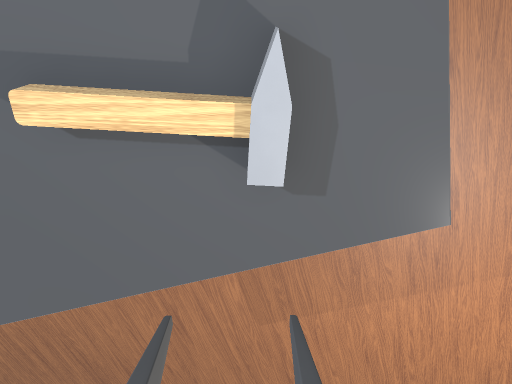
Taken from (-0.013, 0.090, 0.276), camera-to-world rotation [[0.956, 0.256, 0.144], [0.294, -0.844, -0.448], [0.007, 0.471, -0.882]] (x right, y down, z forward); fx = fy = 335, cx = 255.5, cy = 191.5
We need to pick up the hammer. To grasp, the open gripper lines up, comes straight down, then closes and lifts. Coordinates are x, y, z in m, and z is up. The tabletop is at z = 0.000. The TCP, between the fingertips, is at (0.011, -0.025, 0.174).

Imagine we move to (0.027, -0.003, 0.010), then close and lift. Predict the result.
It's held firmly, and lifts cleanly.

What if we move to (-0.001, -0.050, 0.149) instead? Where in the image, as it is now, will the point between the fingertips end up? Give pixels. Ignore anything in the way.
(198, 308)

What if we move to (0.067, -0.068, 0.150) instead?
(307, 355)
